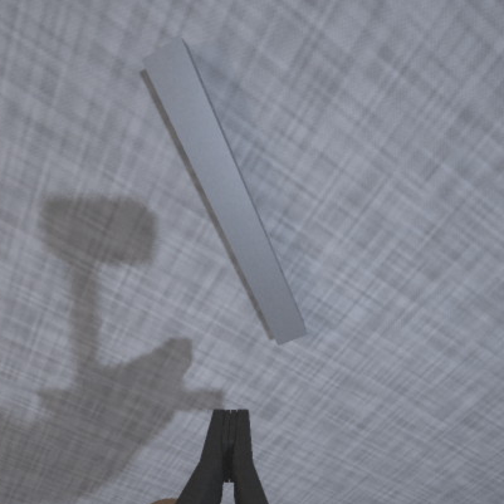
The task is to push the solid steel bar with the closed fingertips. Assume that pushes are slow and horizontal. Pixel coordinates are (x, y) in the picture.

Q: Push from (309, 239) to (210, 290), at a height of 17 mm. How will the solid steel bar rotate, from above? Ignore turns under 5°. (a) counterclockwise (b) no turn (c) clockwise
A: c

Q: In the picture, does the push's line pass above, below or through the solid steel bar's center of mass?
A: Below it

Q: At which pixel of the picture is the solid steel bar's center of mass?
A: (239, 217)

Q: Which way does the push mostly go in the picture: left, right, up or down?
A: left
